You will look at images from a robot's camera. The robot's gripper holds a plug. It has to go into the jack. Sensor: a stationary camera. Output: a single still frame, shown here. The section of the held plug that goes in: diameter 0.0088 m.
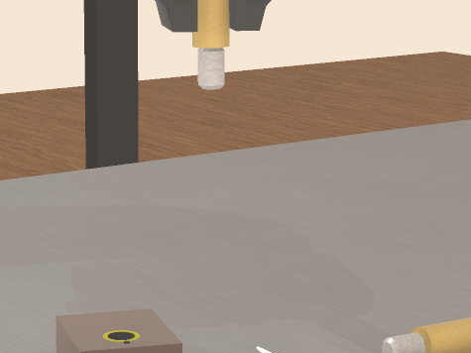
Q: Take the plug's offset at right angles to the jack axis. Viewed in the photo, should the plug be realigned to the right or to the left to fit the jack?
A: Left

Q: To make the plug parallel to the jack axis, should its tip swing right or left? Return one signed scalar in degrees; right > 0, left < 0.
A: -1

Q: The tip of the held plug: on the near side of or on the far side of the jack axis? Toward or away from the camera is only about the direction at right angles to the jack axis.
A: Far side

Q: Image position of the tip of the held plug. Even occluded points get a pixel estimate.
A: (211, 88)

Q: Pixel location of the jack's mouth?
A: (121, 336)

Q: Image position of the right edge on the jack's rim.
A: (135, 336)

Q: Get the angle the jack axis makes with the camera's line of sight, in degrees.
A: 72

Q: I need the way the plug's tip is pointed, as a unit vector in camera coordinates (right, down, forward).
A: [0.02, 0.97, 0.24]

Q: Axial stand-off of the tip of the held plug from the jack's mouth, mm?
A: 78.1 mm

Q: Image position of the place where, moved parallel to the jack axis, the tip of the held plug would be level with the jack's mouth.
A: (209, 314)

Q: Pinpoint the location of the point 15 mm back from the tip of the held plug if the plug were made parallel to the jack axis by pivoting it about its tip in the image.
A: (211, 42)
